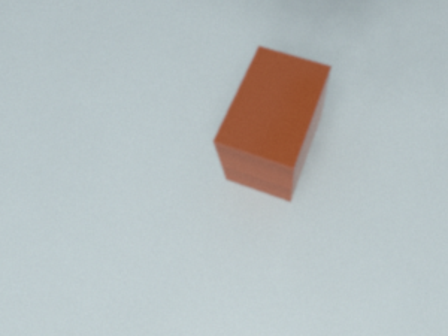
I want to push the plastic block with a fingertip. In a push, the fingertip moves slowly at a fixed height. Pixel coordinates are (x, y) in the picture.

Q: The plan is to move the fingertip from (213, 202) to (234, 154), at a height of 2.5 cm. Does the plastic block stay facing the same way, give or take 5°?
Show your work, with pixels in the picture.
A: In the picture, it goes mostly up.
The center of mass is at (275, 126).
The push's line passes left of the center of mass.
Pushing up, left of the center of mass, turns it clockwise.
Answer: No.
